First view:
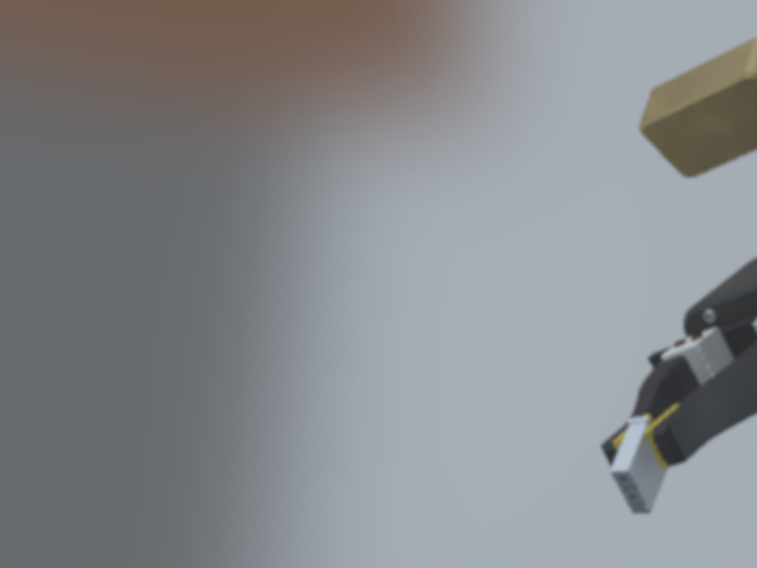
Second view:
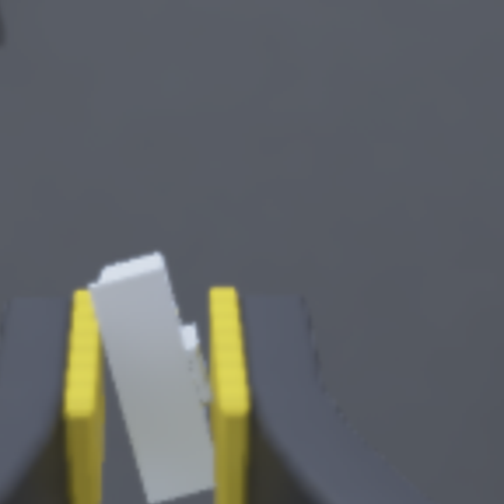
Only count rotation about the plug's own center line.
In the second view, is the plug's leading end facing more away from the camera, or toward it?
away
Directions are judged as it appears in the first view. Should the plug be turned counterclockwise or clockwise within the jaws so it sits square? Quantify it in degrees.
15° counterclockwise
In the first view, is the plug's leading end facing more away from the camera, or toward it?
toward
